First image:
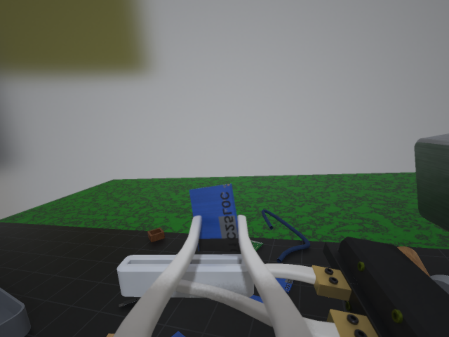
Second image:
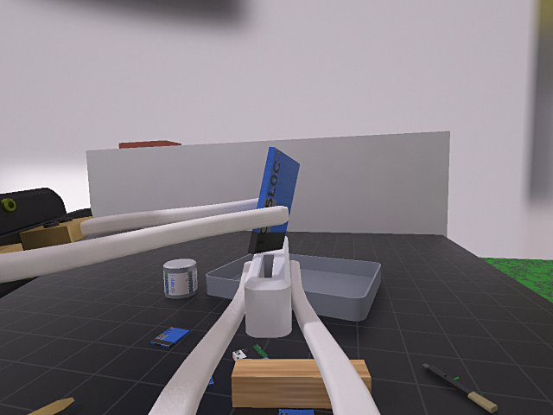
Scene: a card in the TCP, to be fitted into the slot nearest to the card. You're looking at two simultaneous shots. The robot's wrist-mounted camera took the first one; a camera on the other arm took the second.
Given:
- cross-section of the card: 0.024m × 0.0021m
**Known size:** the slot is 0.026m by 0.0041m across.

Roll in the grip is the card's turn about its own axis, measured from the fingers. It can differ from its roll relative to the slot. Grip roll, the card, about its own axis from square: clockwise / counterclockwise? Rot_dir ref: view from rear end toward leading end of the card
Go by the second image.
clockwise
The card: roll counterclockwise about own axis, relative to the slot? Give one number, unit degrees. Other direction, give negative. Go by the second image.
-21.5
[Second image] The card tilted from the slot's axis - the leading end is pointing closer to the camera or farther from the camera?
closer
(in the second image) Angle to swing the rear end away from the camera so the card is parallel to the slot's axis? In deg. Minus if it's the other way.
-5.9
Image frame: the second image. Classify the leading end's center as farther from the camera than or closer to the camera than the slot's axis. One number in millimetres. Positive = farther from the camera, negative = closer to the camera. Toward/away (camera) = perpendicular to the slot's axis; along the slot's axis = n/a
-3
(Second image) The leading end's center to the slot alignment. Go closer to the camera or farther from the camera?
farther
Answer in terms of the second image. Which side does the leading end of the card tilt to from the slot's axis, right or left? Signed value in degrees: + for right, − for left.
-13.3
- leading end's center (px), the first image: [219, 251]
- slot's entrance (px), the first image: [215, 260]
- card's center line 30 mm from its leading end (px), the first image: [210, 190]
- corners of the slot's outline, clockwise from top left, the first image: [190, 258], [241, 258], [241, 263], [188, 263]
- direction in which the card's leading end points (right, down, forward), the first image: [0.16, 0.99, -0.03]
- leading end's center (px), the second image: [266, 250]
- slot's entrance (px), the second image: [267, 264]
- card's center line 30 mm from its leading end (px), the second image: [285, 161]
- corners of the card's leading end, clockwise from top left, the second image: [247, 252], [277, 248], [282, 249], [253, 254]
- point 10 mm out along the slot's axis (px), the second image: [266, 235]
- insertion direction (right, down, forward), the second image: [0.03, 0.99, 0.12]
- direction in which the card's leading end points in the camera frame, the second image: [-0.20, 0.98, 0.01]
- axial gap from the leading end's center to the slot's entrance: 5 mm
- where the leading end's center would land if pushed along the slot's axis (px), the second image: [267, 266]
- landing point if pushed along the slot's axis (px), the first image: [220, 260]
